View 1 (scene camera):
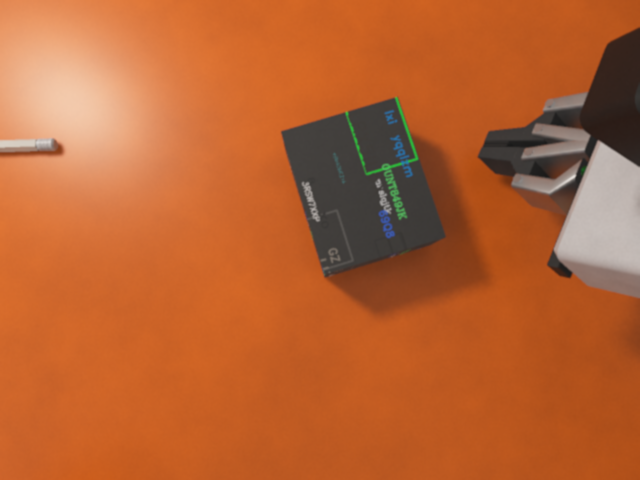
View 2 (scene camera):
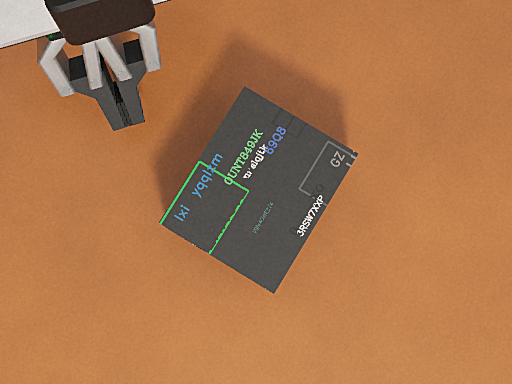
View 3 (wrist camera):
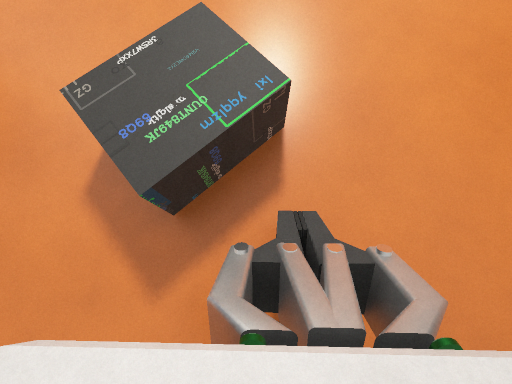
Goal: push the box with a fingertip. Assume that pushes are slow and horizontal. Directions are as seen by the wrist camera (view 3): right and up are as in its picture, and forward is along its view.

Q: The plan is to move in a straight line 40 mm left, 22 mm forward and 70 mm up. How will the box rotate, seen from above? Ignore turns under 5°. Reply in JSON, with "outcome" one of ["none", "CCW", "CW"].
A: {"outcome": "CCW"}

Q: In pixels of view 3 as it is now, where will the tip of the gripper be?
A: (216, 97)

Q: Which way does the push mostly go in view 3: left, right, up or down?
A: up

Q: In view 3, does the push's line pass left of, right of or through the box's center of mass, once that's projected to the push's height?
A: Right of it
